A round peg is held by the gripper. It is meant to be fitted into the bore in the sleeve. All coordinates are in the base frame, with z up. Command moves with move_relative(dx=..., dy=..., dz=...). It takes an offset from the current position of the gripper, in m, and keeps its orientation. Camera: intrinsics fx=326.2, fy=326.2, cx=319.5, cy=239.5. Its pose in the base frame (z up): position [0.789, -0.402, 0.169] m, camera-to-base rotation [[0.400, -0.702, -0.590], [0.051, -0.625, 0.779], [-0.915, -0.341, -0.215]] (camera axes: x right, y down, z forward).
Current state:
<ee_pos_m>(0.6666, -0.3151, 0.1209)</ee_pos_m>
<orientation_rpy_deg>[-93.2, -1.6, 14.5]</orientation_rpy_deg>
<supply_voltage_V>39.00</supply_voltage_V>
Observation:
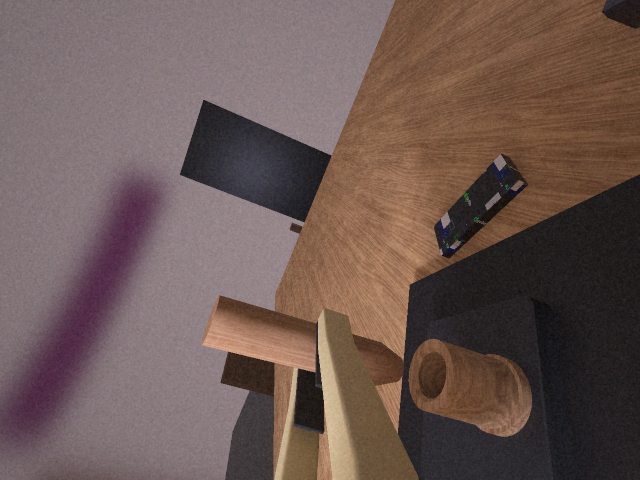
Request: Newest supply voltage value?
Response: 39.00 V
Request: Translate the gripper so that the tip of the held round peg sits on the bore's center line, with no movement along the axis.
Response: move_relative(dx=0.0089, dy=-0.0036, dz=0.0000)
